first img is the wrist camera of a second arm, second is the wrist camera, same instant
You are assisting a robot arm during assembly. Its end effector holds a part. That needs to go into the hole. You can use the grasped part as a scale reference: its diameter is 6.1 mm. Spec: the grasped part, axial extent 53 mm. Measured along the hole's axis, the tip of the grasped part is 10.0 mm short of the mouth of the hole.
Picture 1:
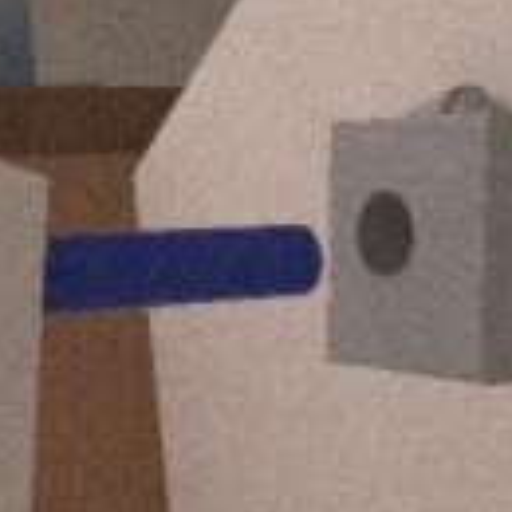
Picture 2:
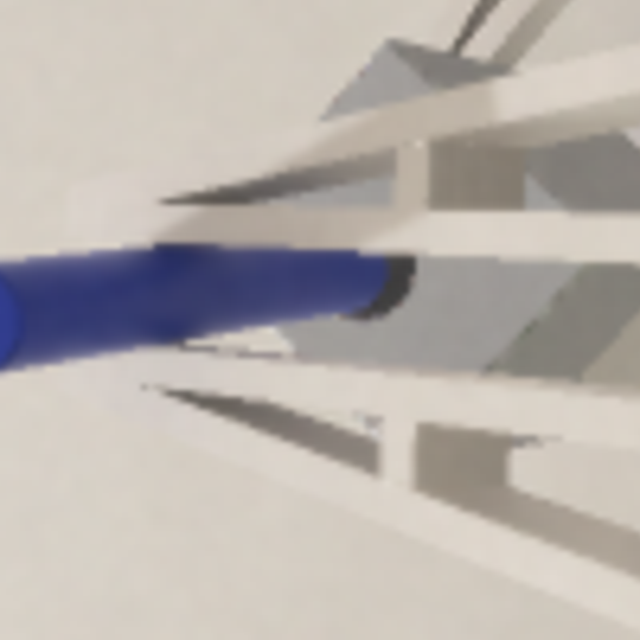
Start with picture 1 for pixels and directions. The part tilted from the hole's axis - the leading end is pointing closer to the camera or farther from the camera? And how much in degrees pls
Closer, 3 deg

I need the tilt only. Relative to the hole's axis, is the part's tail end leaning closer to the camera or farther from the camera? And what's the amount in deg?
Farther, 3 deg

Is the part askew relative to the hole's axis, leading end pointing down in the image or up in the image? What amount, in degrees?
Up, 2 deg

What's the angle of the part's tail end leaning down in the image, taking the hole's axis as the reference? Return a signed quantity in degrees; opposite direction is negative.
+2

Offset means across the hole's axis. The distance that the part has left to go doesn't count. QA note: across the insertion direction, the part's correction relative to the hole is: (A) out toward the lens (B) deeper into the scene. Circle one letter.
B

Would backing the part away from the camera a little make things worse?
No

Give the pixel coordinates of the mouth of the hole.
(383, 234)

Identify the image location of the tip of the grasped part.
(304, 259)

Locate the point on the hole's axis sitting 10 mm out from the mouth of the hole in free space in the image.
(293, 234)

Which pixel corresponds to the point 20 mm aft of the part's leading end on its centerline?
(87, 272)

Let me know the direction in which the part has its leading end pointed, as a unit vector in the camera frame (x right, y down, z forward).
[0.80, -0.06, 0.60]

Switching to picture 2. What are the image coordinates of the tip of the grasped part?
(346, 268)

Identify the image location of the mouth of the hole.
(363, 266)

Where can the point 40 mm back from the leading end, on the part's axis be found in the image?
(84, 305)

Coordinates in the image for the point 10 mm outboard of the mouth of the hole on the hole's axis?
(311, 265)

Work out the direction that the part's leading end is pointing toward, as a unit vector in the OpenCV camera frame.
[0.58, -0.06, 0.81]

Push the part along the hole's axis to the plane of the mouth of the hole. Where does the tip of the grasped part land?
(397, 270)

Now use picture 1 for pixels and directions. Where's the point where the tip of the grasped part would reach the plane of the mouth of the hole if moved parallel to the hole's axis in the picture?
(394, 258)
